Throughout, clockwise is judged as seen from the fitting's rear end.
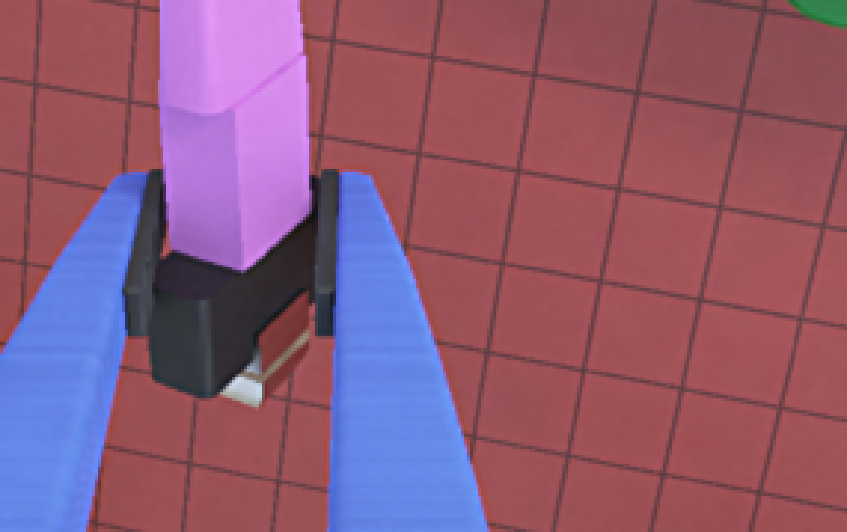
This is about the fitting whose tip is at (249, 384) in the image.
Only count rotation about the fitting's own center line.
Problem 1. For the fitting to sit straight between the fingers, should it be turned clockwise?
no
